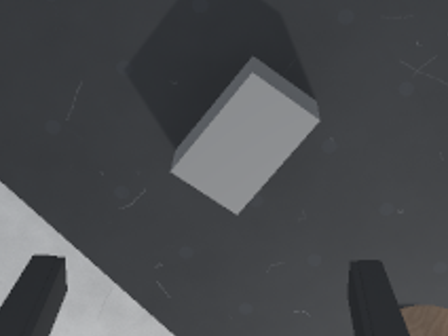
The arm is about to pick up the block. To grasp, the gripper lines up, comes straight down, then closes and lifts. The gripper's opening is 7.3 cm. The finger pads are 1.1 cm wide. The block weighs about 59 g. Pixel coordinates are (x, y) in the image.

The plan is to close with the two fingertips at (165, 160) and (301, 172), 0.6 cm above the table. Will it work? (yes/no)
yes
